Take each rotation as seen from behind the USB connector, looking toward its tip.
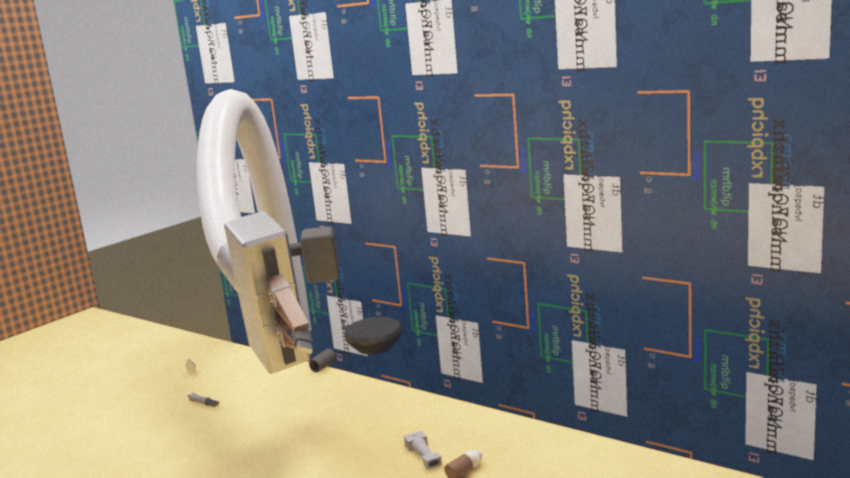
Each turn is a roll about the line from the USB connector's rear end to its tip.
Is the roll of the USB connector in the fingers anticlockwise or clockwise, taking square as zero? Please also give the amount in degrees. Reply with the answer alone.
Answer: anticlockwise, 28°
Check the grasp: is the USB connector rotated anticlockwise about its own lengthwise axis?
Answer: yes
